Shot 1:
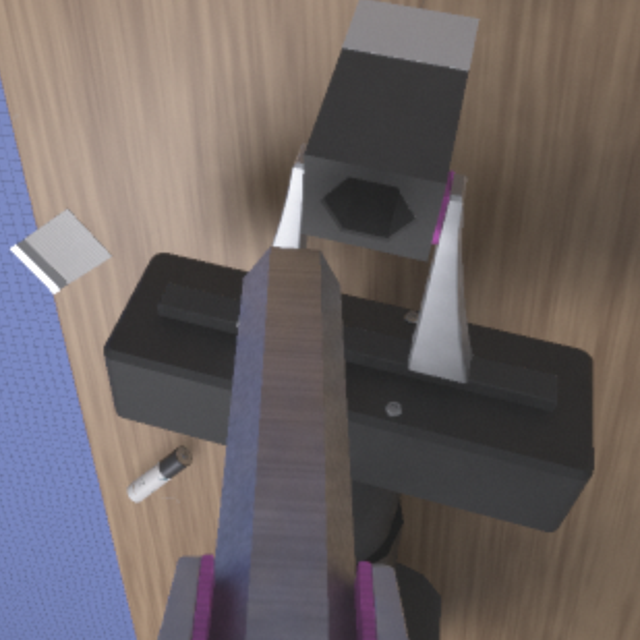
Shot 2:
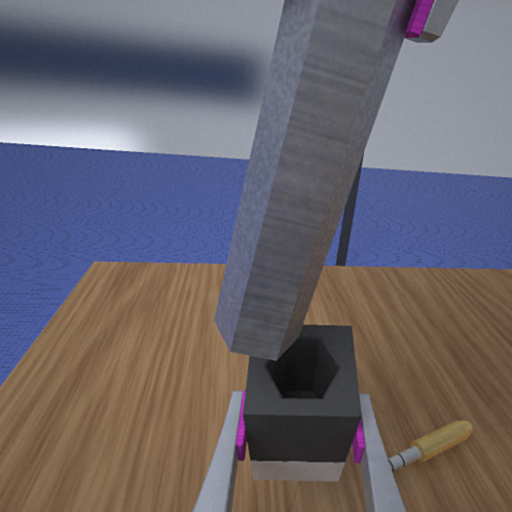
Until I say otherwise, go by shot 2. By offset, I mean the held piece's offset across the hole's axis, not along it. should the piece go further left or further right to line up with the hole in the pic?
further right
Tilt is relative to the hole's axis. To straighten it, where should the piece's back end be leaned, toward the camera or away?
It should be leaned toward the camera.
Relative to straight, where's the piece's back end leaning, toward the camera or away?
It's leaning away from the camera.
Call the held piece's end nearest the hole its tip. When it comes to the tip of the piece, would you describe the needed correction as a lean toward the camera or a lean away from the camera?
Away
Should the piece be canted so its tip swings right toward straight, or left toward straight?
Right
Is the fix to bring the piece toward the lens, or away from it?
Away from the lens, 2.3 mm.
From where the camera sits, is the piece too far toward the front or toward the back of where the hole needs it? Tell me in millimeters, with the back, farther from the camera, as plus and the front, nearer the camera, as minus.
-2.3 mm
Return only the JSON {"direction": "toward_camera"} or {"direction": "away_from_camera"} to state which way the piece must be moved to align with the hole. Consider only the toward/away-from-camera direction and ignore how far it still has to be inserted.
{"direction": "away_from_camera"}
